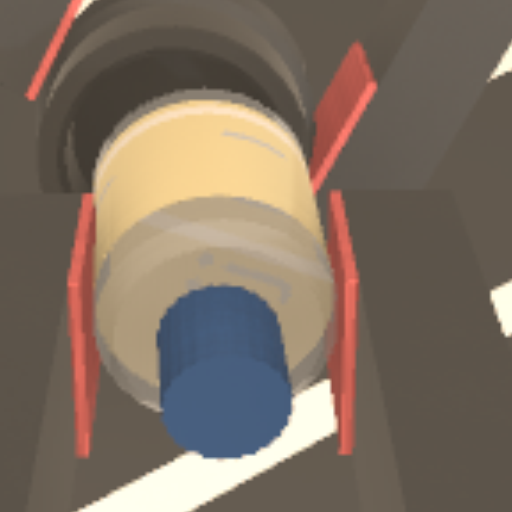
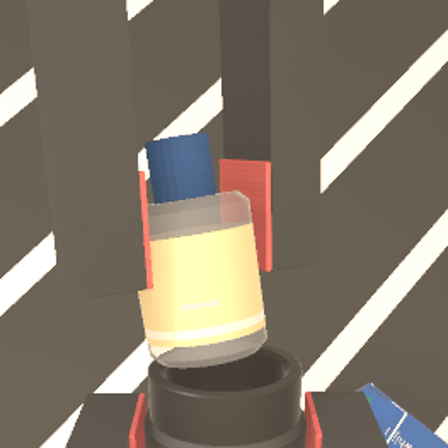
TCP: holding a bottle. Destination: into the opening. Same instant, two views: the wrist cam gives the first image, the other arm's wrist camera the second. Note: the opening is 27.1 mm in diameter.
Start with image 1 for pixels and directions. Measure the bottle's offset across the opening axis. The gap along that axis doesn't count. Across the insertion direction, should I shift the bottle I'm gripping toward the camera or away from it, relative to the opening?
I should shift it toward the camera.
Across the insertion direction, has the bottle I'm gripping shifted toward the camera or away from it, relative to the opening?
It has shifted away from the camera.
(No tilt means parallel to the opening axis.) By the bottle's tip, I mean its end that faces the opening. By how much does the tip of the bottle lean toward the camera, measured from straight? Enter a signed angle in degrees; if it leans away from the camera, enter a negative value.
10°
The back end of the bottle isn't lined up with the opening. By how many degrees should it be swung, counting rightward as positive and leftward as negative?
-4°
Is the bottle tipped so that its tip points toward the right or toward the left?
Its tip points toward the left.
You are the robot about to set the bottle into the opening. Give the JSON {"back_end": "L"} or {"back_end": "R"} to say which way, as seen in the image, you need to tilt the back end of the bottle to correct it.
{"back_end": "L"}
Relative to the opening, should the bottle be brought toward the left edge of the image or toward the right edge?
It should be brought toward the left edge.
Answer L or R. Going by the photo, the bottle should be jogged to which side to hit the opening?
L
